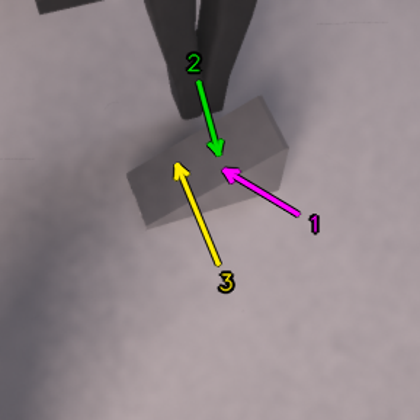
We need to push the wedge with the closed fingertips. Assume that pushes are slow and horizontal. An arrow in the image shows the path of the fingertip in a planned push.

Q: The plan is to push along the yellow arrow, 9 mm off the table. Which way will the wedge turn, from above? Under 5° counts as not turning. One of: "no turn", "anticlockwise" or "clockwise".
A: clockwise

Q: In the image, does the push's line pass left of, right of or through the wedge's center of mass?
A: Left of it

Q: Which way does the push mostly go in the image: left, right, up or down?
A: up

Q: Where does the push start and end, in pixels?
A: From (218, 264) to (177, 165)
